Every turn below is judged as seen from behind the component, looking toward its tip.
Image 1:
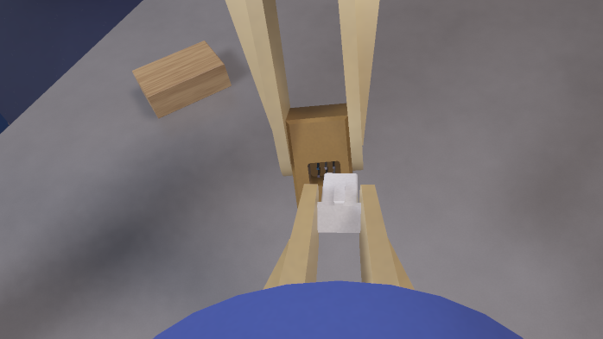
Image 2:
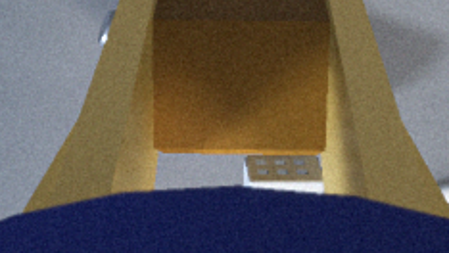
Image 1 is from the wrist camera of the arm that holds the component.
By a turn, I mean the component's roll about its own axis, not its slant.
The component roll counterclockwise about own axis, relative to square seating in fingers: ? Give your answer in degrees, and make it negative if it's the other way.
0
